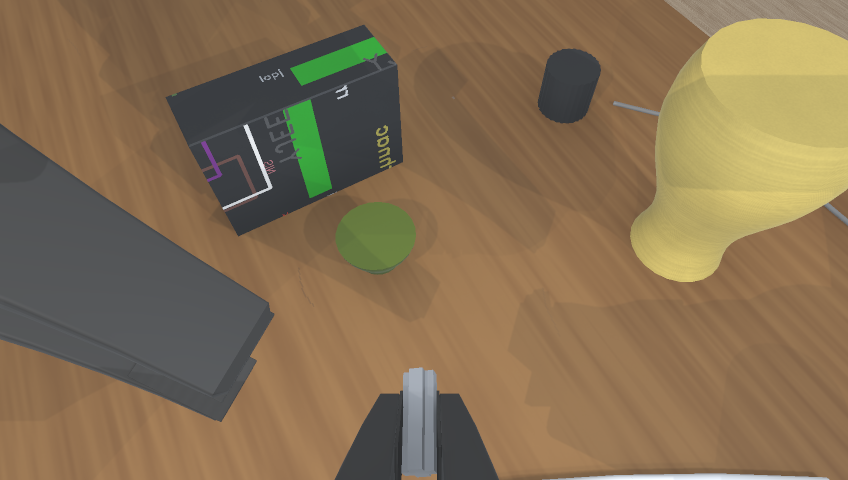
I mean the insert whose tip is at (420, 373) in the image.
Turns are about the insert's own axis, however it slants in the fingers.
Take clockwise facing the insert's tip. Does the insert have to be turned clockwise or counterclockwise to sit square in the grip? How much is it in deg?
Counterclockwise, 15°
